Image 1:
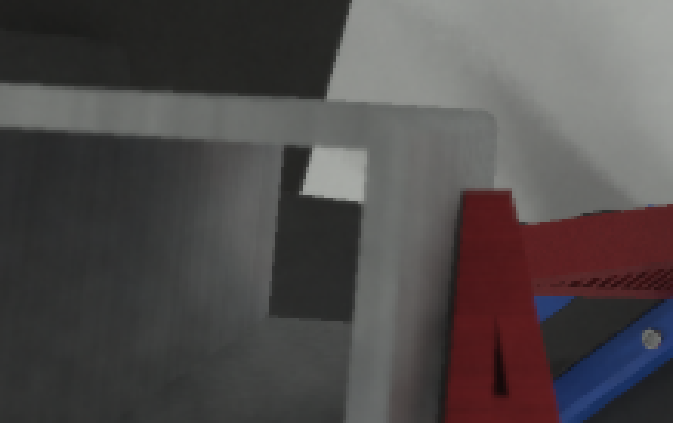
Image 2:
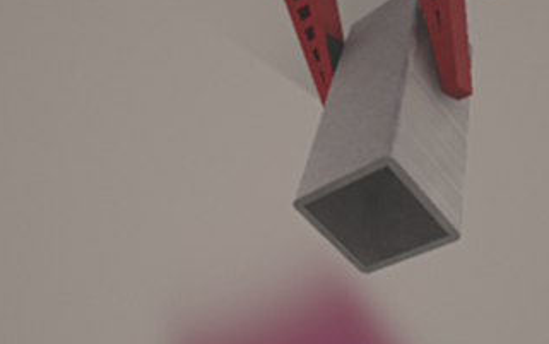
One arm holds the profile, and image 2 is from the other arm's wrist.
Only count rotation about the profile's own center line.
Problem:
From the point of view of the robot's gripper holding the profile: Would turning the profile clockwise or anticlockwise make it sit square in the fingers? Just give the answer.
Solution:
anticlockwise
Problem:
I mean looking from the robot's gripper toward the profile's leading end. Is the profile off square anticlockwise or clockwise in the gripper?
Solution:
clockwise
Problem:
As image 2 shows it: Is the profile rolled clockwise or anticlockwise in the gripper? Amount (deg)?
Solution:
4° anticlockwise
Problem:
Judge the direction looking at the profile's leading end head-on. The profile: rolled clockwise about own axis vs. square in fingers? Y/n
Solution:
no
